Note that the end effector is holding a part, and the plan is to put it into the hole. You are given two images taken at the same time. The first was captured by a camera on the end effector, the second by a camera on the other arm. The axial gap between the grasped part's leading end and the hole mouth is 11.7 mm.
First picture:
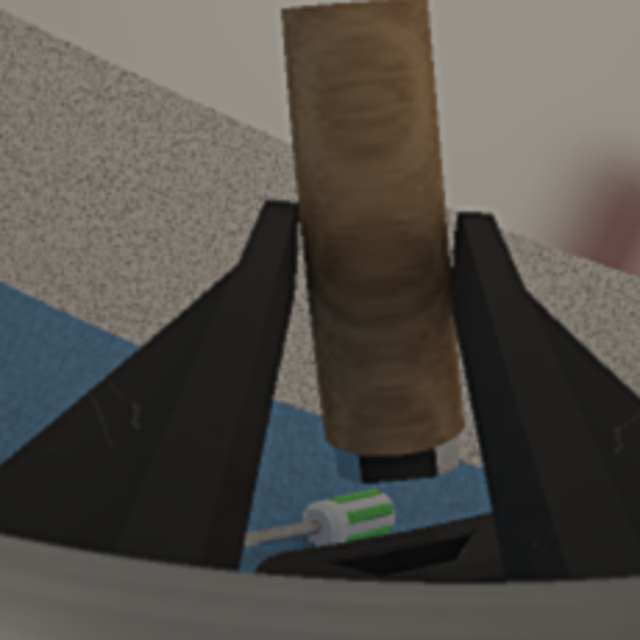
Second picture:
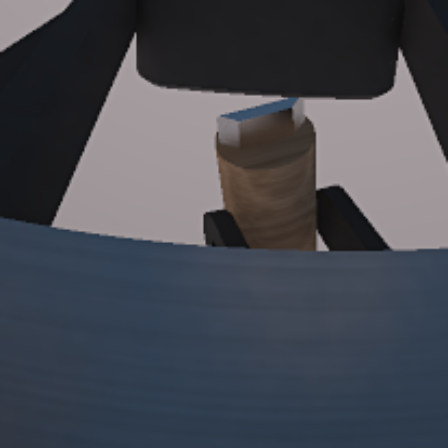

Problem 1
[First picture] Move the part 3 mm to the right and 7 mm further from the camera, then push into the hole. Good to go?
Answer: Not yet. That move goes the wrong way. Tilt the part's tail end 10° to the right and 8° nearer to the camera, pivoting on its tip. Roll it 20° anticlockwise, as seen from its tail end. Shift the part 3 mm to the right and 7 mm nearer to the camera. Then slide it straight in.
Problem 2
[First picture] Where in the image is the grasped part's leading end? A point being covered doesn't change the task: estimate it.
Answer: (399, 477)
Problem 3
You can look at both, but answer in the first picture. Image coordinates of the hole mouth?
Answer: (411, 555)
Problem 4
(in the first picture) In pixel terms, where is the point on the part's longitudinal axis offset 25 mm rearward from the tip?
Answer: (384, 338)
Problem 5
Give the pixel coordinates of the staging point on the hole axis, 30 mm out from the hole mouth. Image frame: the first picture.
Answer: (427, 407)
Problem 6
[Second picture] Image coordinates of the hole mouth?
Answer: (266, 82)
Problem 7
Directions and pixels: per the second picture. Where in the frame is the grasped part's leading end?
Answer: (263, 109)
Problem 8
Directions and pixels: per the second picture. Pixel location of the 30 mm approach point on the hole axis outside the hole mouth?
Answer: (259, 194)
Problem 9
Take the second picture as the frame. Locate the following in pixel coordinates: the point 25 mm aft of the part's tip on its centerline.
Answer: (268, 180)
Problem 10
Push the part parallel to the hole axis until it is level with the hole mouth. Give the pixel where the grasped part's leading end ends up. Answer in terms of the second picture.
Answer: (266, 64)
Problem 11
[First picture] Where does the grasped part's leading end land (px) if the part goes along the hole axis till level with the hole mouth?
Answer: (394, 530)
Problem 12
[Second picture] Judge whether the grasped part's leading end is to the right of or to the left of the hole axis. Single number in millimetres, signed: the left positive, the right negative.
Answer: 0
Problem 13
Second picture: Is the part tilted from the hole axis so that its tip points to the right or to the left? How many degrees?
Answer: 5° left
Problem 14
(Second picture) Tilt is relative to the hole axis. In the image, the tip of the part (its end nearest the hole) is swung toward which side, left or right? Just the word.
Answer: left
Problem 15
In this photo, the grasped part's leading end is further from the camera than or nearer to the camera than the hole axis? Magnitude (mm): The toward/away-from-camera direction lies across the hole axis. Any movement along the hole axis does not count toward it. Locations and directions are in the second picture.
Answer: 7 mm further
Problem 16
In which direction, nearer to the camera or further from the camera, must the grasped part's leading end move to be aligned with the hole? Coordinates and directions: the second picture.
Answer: nearer
